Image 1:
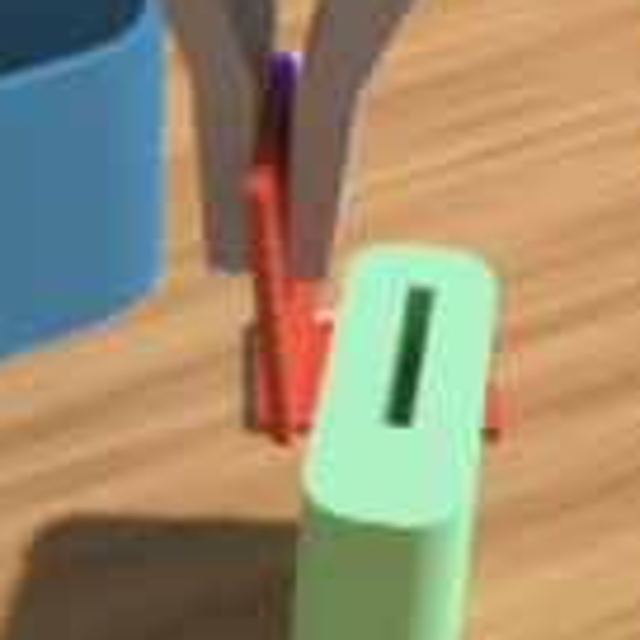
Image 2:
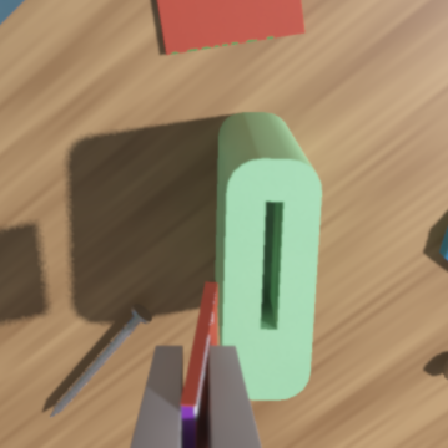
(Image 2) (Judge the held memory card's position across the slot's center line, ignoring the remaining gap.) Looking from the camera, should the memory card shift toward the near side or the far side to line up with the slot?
Near side
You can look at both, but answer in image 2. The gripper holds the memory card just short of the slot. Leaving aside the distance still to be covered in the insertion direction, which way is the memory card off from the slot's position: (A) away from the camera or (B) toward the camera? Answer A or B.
A
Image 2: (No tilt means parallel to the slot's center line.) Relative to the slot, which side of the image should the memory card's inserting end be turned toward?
Left
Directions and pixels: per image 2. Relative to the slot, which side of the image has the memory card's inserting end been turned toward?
Right
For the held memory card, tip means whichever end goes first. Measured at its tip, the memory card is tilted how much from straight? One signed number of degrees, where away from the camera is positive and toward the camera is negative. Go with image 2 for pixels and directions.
-2.6°
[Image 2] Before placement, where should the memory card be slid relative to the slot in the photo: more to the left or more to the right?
It should be slid more to the right.
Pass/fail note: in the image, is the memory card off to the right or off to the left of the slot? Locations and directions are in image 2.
Off to the left
